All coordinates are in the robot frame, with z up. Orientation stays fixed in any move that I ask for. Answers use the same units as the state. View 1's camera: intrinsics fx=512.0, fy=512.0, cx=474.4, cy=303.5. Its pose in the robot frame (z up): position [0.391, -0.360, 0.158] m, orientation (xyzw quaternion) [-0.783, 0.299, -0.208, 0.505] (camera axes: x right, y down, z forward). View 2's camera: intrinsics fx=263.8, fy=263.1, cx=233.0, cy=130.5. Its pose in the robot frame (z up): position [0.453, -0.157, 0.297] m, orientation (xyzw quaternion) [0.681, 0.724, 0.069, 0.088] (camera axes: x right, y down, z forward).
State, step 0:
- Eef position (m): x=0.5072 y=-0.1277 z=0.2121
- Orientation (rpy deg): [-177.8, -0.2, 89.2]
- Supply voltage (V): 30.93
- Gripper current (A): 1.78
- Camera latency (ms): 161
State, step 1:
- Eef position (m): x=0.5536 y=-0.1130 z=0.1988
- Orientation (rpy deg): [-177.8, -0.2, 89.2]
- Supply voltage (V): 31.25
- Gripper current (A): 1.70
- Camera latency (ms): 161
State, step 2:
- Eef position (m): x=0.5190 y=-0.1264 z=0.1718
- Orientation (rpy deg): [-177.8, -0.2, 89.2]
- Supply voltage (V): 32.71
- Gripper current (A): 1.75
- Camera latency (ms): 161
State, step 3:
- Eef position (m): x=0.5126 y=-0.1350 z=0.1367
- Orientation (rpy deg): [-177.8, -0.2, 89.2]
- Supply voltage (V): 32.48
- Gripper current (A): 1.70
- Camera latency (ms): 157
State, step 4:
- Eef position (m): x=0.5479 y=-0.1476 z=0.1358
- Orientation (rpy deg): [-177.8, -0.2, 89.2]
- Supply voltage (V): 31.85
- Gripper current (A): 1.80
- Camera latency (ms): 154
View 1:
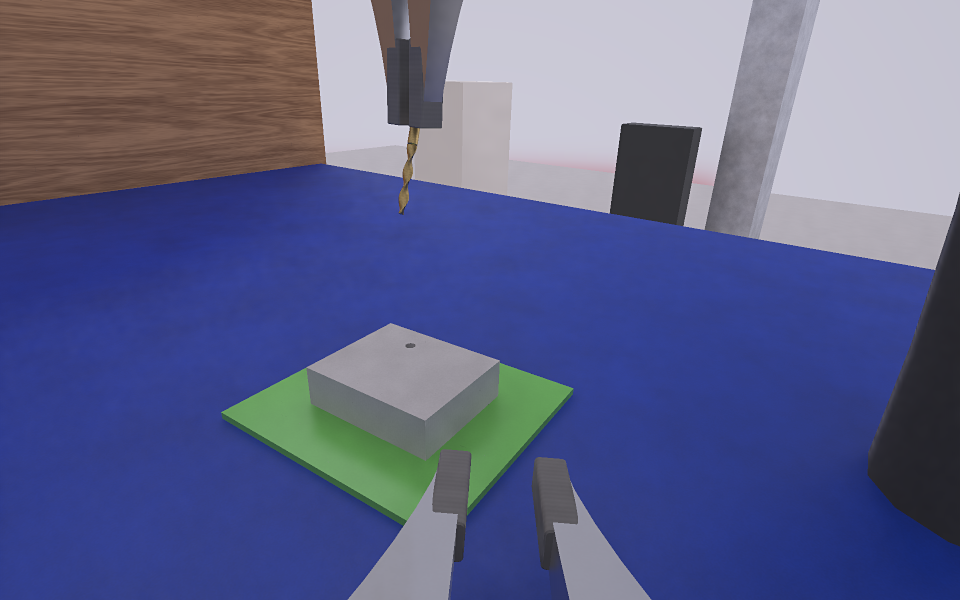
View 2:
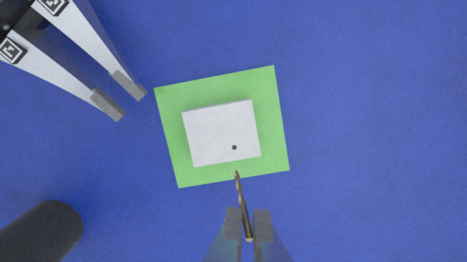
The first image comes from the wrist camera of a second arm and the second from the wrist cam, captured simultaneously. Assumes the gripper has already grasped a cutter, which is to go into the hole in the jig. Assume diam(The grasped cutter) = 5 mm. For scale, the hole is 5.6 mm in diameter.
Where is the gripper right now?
x=0.5479 y=-0.1476 z=0.1358
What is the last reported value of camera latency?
154 ms
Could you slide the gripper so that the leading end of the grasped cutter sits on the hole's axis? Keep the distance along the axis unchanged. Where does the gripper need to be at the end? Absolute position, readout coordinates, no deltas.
x=0.5484 y=-0.1513 z=0.1358
